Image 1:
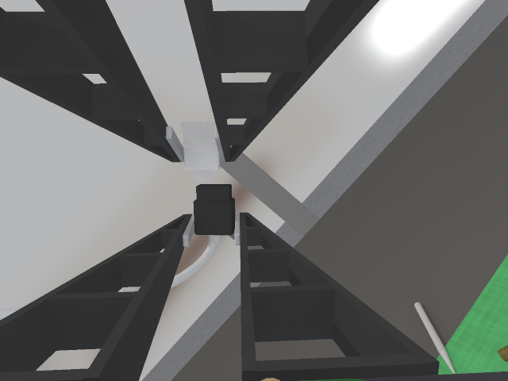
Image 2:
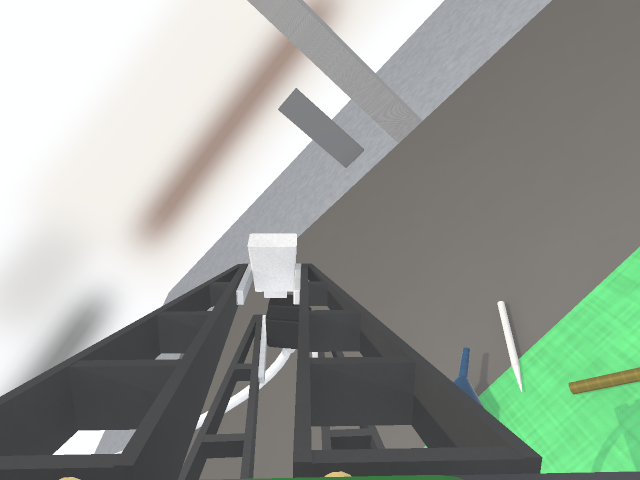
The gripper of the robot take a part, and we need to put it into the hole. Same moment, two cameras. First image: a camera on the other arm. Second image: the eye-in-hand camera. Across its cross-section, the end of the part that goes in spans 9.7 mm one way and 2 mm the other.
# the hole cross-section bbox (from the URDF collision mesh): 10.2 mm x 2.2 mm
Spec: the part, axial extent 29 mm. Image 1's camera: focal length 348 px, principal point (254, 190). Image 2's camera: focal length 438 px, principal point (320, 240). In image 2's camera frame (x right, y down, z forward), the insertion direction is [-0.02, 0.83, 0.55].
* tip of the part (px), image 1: (203, 181)
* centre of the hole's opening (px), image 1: (214, 185)
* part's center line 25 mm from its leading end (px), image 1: (201, 130)
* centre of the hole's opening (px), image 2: (288, 300)
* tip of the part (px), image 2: (275, 296)
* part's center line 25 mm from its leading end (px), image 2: (273, 248)
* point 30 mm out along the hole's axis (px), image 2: (286, 242)
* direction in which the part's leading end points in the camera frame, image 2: [-0.01, 0.83, 0.55]
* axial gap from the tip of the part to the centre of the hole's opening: 1.6 mm
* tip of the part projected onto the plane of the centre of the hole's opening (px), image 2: (275, 299)
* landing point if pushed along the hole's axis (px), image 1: (203, 185)
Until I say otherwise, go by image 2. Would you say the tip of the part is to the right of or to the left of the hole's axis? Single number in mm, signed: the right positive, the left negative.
-5.3
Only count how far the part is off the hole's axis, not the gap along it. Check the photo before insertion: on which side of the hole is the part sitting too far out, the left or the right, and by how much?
The left, 5.3 mm
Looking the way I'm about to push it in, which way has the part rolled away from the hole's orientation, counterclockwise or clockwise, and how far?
Counterclockwise, 7°.
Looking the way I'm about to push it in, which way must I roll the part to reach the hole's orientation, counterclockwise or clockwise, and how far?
Clockwise, 7°.
